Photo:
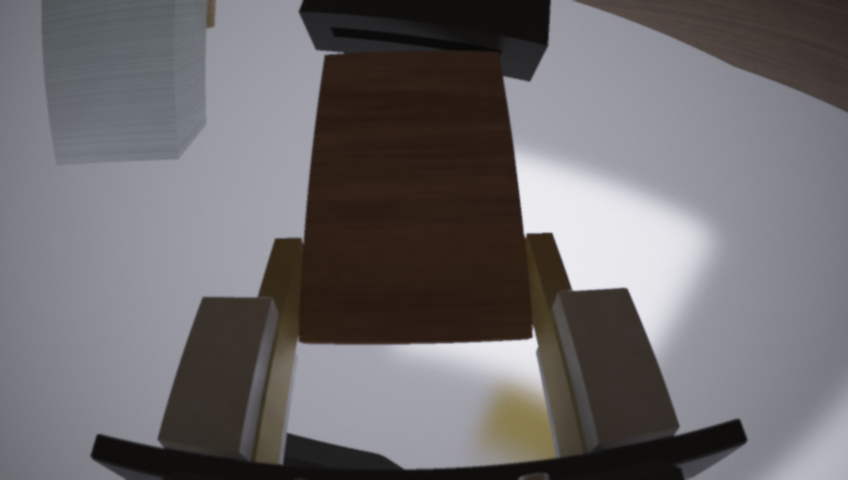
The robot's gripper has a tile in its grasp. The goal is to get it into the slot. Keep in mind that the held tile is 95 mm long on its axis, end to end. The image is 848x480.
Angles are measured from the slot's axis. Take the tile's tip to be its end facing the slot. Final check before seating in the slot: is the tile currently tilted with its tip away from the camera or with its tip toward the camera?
It is tilted with its tip 15° away from the camera.
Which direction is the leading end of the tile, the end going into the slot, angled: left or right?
left
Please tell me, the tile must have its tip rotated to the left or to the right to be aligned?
To the right.
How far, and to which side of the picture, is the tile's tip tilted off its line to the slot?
9° to the left
